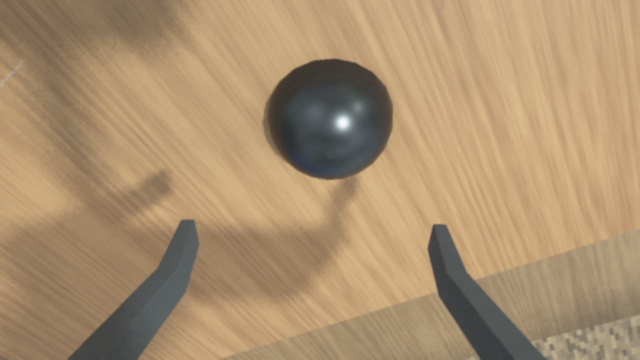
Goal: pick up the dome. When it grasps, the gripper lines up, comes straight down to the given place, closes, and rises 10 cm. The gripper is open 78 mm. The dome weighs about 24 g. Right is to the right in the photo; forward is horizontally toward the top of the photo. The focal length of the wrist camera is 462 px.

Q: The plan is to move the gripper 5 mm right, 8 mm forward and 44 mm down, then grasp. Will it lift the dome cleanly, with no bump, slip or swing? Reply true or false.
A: false

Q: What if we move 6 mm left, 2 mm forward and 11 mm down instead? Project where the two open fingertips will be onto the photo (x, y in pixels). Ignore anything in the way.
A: [185, 206] and [407, 210]

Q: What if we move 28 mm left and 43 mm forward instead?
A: [70, 122] and [352, 128]
